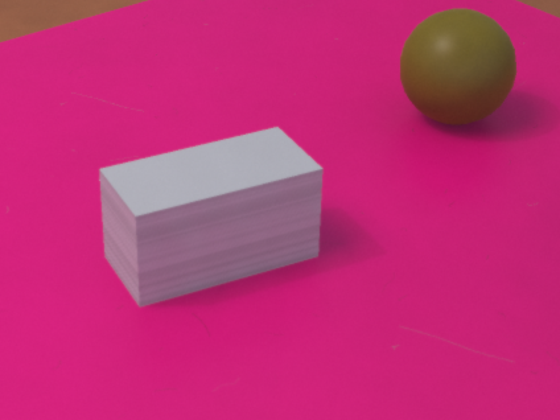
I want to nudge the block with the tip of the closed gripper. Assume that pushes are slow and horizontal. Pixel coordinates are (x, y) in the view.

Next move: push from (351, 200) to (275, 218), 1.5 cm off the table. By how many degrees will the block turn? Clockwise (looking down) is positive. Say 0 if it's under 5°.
0
